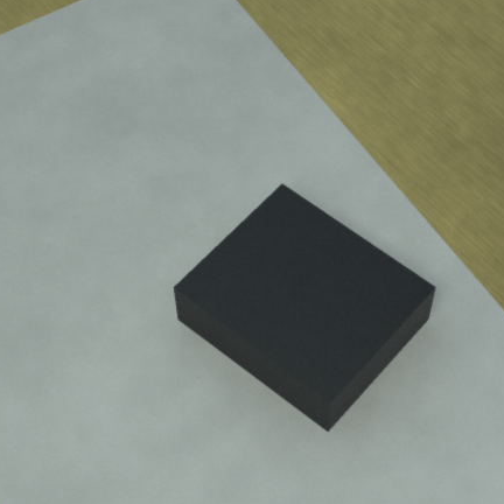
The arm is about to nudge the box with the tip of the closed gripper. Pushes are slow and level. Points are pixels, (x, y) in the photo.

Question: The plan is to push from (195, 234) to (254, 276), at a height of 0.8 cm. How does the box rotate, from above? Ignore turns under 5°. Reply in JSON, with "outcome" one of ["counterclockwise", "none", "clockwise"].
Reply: {"outcome": "none"}
